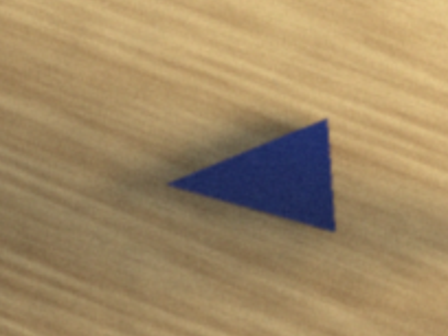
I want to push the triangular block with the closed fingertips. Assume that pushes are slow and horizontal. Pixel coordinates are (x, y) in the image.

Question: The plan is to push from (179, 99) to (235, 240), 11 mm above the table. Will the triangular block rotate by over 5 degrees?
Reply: Yes

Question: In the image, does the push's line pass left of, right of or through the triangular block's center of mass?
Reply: Left of it

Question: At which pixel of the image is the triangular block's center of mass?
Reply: (276, 179)

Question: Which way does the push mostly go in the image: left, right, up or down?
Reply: down
